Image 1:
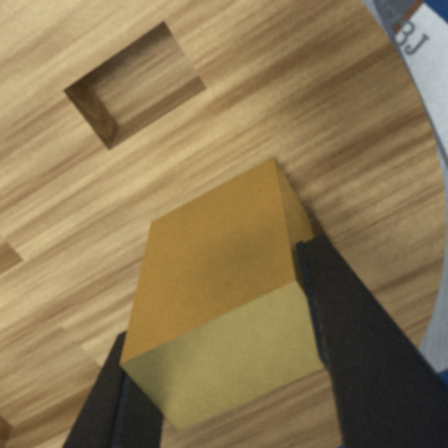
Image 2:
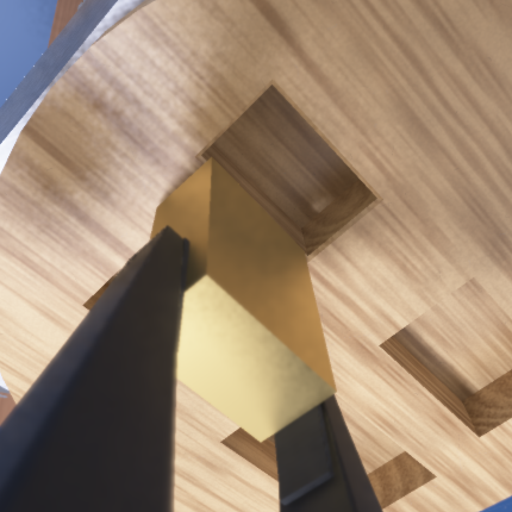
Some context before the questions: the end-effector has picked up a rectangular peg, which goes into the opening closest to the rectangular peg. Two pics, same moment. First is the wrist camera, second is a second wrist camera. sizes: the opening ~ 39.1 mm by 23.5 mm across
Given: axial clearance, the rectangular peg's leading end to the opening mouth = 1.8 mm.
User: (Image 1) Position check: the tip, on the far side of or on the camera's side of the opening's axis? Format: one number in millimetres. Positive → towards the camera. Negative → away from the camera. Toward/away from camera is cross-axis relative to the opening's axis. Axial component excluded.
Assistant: 18
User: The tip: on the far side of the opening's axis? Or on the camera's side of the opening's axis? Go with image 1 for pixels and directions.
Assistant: camera's side
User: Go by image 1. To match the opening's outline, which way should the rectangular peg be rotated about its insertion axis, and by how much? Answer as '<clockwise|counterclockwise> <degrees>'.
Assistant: counterclockwise 2
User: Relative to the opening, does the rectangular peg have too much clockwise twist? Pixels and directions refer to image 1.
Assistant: Yes.
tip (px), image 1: (230, 220)
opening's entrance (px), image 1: (264, 275)
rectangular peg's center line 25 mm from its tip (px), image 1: (231, 272)
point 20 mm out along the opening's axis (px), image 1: (269, 318)
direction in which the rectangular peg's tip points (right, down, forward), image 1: [-0.03, -0.56, 0.83]
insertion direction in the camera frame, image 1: [-0.03, -0.55, 0.83]
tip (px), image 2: (232, 229)
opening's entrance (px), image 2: (291, 178)
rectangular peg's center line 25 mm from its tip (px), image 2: (233, 280)
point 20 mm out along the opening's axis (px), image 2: (300, 213)
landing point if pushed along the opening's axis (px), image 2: (232, 226)
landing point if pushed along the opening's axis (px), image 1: (230, 217)
